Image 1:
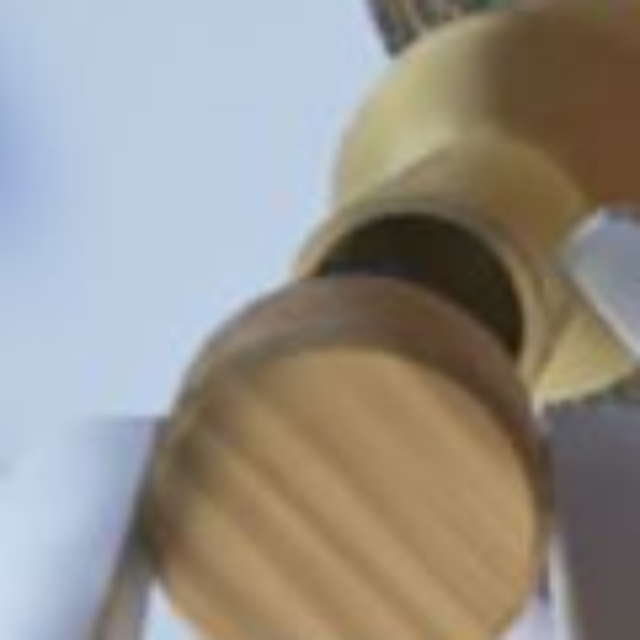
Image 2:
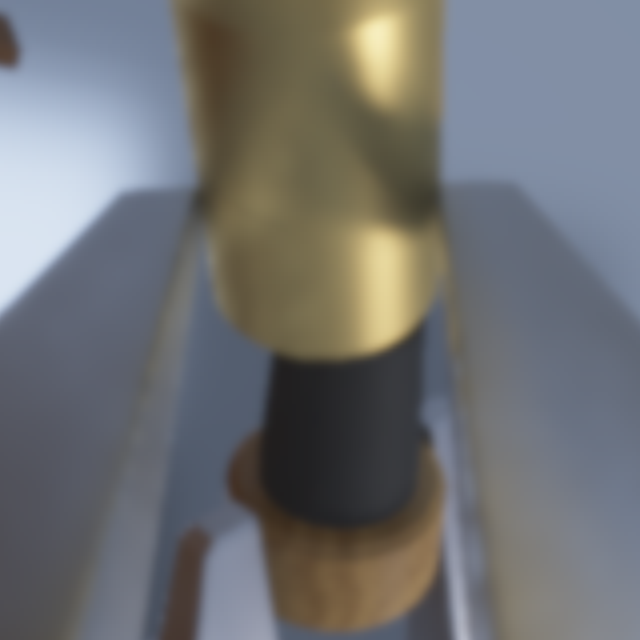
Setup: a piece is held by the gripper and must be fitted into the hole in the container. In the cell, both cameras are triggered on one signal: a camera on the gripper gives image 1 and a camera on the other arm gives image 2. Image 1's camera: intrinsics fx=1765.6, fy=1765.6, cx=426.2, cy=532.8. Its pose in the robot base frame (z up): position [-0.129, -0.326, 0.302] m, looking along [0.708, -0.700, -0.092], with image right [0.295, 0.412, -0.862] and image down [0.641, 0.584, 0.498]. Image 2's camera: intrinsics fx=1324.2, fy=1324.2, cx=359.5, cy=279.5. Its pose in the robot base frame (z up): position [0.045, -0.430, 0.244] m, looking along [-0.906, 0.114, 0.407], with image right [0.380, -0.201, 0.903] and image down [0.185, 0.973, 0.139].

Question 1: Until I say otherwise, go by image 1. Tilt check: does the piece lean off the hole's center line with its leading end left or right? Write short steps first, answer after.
Leading end at [365, 350]
30 mm back along its center line: [346, 529]
If it were straight, that would be at [228, 485]
The difference has a component of 113.7 px right
At about 19.53 px/mm, that's 113.7 / 19.53 = 5.8 mm
Its back end leans asin(5.8 / 30) = 11° that way, so its leading end points left
=> Left
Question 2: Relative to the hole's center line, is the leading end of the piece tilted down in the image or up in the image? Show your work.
Leading end at [365, 350]
30 mm back along its center line: [346, 529]
If it were straight, that would be at [228, 485]
The difference has a component of 40.3 px down in the image
At about 19.17 px/mm, that's 40.3 / 19.17 = 2.1 mm
Its back end leans asin(2.1 / 30) = 4° that way, so its leading end points up in the image
=> Up
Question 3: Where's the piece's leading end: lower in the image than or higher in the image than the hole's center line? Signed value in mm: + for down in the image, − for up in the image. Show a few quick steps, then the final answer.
Leading end at [365, 350], hole at [411, 326]
Gap along the axis ≈ 4.7 mm
Pushed straight in, it lands at [381, 334]
Its miss has a component of 9.0 px down in the image
Scale that way ≈ 14.54 px/mm
Offset = 9.0 / 14.54 = 0.6 mm
=> 0.6
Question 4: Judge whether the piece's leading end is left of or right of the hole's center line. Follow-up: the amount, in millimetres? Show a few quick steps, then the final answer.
Leading end at [365, 350], hole at [411, 326]
Gap along the axis ≈ 4.7 mm
Pushed straight in, it lands at [381, 334]
Its miss has a component of 30.9 px left
Scale that way ≈ 14.48 px/mm
Offset = 30.9 / 14.48 = 2.1 mm
=> Left, 2.1 mm
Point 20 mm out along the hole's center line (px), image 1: [340, 401]
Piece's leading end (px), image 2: [352, 307]
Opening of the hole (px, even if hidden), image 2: [326, 276]
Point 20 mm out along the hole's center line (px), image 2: [335, 428]
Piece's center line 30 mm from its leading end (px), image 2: [330, 554]
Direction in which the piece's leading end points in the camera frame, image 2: [0.08, -0.81, -0.58]
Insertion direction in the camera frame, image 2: [-0.03, -0.70, -0.71]
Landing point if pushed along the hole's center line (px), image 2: [350, 268]
